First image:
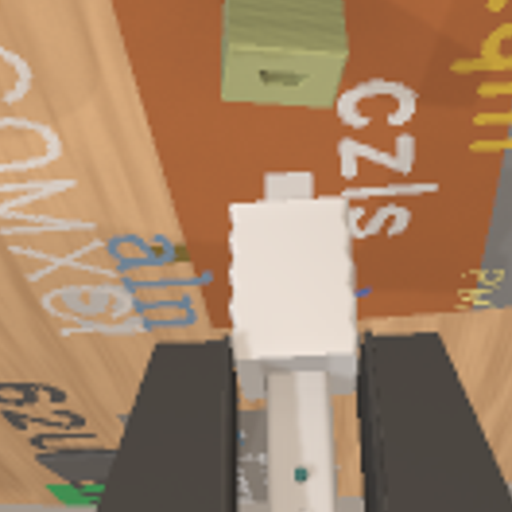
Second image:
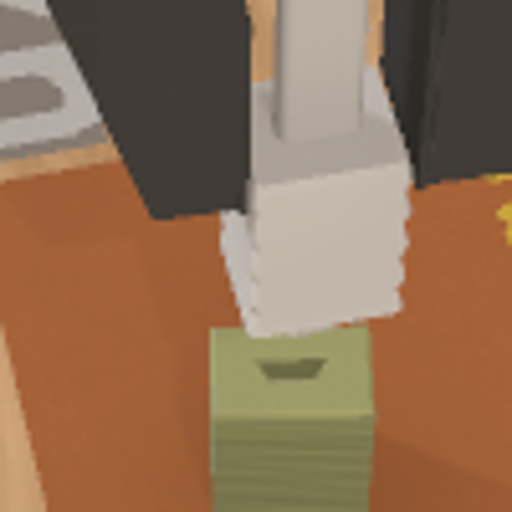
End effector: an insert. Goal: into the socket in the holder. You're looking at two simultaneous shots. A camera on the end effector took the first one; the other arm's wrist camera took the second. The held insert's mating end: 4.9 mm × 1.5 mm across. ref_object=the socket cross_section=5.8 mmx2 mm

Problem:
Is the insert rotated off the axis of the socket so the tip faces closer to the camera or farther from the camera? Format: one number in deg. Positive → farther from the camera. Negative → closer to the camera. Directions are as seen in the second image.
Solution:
0

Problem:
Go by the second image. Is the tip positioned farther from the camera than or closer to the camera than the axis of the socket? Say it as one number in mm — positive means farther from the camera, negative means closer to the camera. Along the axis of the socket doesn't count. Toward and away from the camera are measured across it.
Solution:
-3.8

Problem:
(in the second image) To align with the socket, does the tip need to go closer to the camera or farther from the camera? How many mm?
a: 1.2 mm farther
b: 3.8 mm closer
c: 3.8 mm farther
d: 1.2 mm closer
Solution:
c

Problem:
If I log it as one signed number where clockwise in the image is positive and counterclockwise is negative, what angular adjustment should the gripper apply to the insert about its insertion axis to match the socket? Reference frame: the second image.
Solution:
12°

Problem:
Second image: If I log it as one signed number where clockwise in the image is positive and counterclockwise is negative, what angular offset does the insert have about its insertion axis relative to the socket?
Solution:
-12°

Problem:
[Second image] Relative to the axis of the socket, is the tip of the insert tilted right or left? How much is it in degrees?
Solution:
0°
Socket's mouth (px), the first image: [283, 79]
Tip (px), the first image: [288, 176]
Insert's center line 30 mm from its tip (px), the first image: [300, 445]
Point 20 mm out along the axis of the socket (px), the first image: [290, 231]
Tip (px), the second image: [307, 327]
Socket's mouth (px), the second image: [291, 368]
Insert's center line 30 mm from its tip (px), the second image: [319, 57]
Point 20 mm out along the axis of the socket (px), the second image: [298, 208]
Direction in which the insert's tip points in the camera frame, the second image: [-0.03, 0.69, 0.72]
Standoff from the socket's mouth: 10.5 mm
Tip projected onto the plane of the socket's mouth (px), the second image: [303, 406]
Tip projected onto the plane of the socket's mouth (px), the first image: [285, 103]
